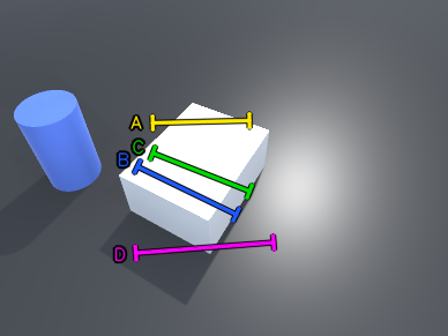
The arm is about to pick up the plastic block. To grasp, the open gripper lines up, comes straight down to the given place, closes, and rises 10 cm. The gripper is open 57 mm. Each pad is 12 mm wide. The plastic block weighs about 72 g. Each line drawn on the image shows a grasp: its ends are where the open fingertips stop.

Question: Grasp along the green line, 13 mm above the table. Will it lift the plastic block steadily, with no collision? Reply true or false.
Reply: true
